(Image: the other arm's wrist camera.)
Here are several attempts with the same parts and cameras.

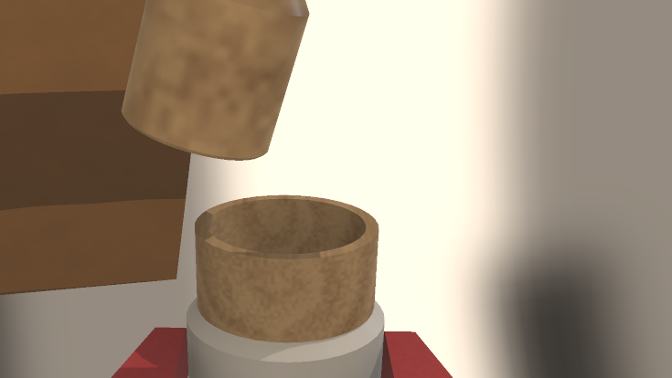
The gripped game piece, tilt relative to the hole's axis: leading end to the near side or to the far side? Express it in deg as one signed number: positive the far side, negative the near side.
+1.9

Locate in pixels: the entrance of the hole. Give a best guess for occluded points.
(286, 223)

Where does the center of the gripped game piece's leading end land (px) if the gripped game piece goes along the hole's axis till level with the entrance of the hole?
(198, 222)

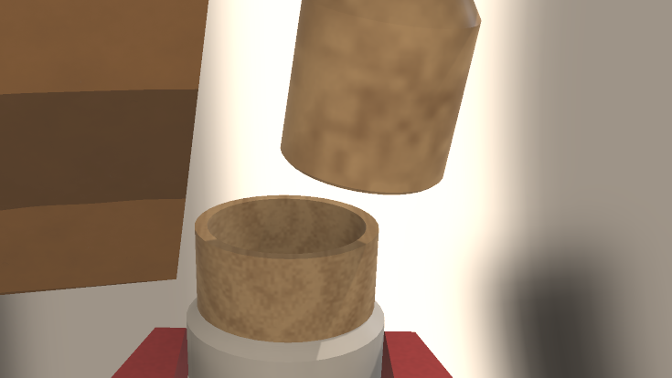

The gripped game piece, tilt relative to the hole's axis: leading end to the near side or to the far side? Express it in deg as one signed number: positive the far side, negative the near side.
+5.0

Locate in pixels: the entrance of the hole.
(286, 223)

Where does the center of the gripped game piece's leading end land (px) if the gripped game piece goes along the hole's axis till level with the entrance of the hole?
(356, 253)

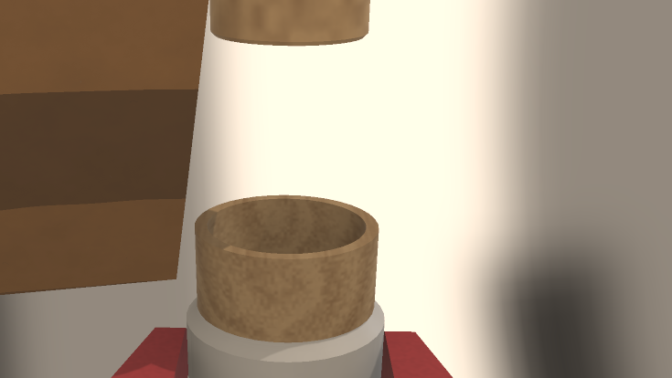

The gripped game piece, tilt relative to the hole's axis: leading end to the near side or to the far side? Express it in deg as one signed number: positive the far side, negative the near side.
0.0

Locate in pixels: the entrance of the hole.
(286, 223)

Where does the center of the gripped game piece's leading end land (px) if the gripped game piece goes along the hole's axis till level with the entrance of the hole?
(286, 223)

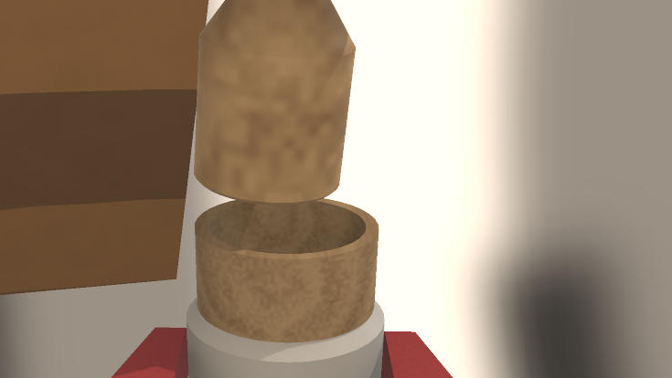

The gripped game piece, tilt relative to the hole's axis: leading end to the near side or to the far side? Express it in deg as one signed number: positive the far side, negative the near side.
+2.8

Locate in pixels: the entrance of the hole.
(286, 223)

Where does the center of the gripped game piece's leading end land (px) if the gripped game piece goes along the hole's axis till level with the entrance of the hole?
(266, 220)

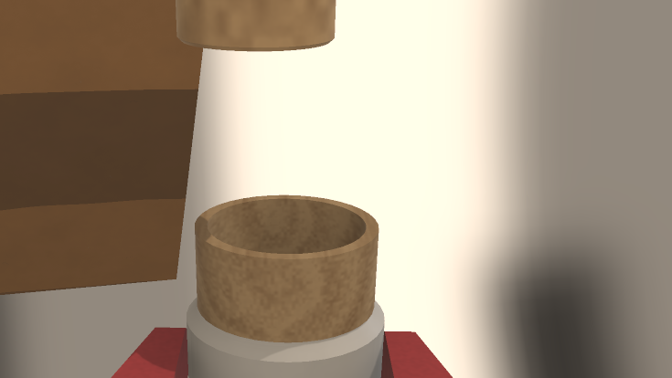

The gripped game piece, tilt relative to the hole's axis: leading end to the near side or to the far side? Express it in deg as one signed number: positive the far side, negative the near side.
0.0

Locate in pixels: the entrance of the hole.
(286, 223)

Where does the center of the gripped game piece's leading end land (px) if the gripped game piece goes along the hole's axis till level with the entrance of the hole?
(256, 223)

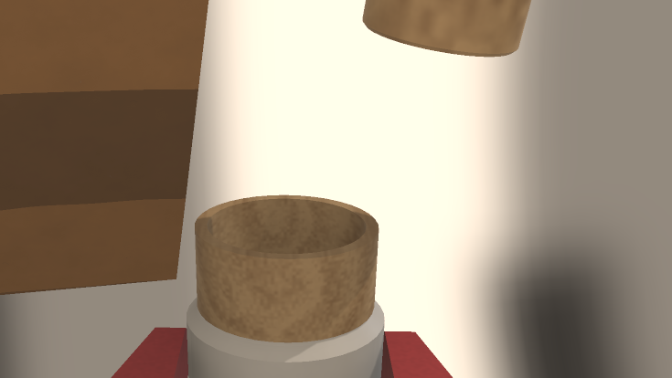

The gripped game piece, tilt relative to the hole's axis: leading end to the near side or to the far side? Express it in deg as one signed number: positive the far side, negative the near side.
+3.5

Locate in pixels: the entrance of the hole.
(286, 223)

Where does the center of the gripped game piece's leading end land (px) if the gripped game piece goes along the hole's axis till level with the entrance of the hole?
(423, 224)

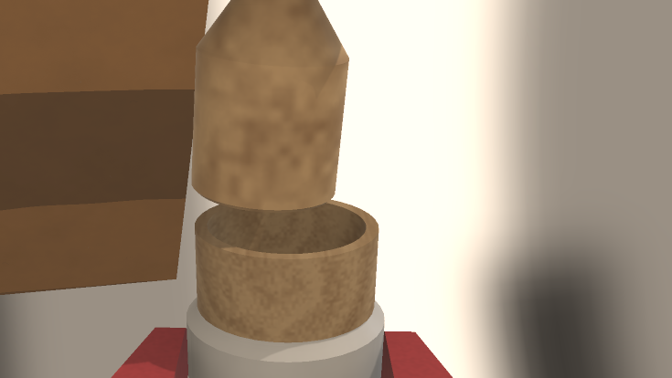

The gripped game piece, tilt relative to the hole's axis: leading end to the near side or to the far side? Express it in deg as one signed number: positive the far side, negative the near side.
+0.3

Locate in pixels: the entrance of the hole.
(286, 223)

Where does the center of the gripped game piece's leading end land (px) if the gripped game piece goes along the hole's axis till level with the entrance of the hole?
(263, 218)

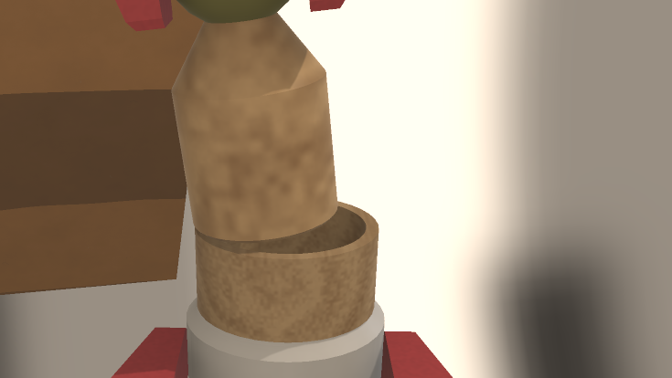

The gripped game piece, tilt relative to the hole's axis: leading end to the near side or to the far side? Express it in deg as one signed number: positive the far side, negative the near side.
+1.6

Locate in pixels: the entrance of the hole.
(286, 223)

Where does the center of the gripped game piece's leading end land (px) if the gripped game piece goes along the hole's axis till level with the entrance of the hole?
(265, 224)
